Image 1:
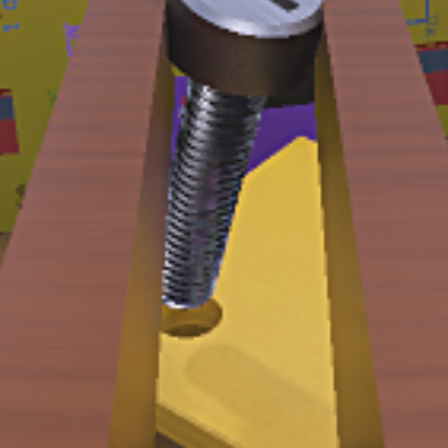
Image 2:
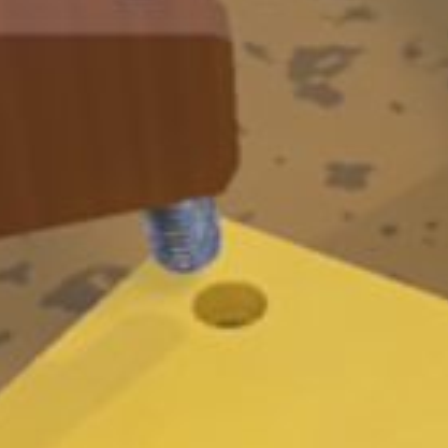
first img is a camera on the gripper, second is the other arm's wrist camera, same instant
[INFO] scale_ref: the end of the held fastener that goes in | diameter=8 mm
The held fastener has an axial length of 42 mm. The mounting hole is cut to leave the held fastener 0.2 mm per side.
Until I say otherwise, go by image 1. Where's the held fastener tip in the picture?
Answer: x=179, y=286
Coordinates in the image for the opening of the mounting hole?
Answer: x=187, y=314
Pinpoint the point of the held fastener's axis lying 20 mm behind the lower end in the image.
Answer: x=211, y=156
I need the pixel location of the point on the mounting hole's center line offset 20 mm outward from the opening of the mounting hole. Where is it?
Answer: x=176, y=180
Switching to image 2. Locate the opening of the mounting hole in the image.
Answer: x=229, y=304
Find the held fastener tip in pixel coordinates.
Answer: x=186, y=246
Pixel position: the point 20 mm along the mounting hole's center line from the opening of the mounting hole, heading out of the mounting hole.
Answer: x=217, y=146
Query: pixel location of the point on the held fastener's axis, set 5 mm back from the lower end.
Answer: x=179, y=215
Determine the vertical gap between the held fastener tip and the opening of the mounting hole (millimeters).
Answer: 8.0
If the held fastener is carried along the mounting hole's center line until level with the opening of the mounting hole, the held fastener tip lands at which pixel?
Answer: x=192, y=307
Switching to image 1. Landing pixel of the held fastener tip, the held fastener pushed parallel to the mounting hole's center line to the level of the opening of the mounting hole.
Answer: x=184, y=337
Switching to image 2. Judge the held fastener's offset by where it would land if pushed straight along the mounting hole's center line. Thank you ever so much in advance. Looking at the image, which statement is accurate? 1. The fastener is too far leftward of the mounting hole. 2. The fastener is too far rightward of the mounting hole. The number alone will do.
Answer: 1
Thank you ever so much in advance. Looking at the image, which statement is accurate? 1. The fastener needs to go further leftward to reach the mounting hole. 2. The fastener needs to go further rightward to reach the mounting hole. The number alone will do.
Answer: 2
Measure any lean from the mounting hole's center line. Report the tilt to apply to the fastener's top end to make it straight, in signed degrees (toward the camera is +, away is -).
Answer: -14°
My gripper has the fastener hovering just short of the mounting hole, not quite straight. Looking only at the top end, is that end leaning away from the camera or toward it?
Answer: Toward the camera.
